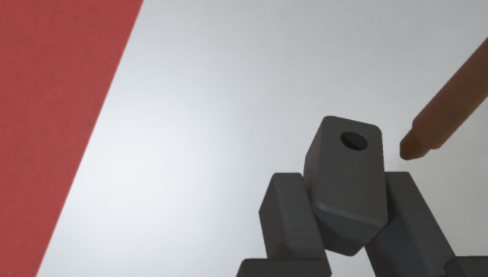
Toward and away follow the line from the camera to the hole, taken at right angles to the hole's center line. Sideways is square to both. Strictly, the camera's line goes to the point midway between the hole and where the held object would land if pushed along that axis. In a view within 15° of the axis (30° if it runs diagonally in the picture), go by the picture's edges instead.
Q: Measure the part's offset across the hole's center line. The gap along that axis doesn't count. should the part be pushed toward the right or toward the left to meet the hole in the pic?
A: toward the left
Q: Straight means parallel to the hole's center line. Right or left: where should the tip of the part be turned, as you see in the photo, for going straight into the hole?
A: right
